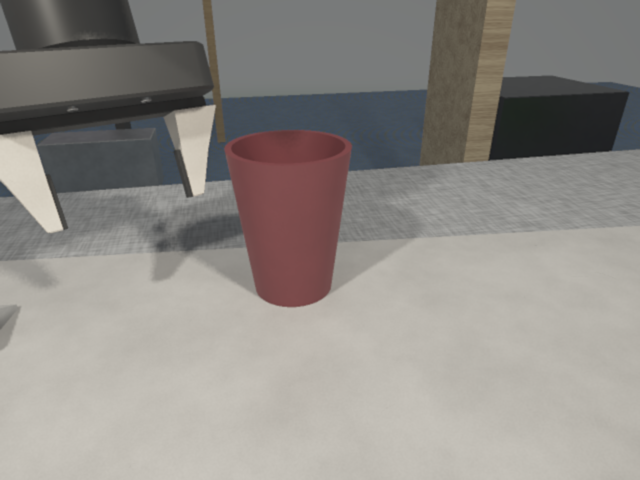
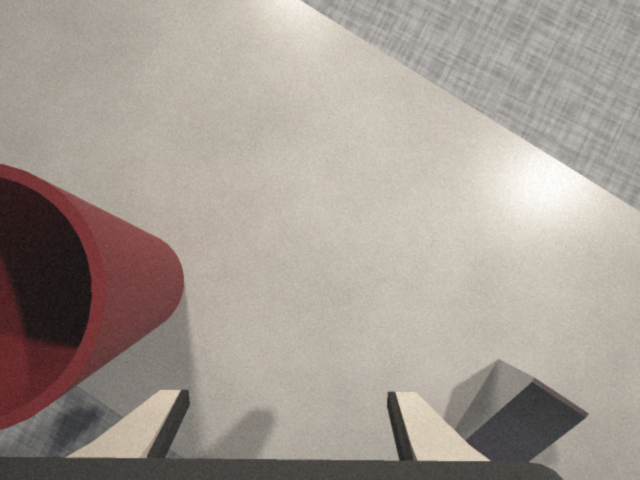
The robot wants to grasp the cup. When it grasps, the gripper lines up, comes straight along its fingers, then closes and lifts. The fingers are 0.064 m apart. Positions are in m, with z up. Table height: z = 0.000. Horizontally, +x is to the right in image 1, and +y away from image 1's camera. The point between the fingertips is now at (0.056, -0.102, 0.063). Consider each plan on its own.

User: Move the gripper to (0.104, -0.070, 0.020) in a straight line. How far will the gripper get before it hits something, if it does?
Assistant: About 0.042 m

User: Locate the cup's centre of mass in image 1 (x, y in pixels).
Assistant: (291, 223)

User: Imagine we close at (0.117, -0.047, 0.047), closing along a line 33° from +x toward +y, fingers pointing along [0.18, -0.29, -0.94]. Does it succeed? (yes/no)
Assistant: no

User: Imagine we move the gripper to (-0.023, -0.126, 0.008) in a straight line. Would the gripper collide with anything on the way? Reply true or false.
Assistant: true

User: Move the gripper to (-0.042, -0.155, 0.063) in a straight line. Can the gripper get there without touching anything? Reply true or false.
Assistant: true

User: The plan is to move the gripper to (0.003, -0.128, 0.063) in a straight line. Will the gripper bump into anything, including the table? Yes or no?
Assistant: No
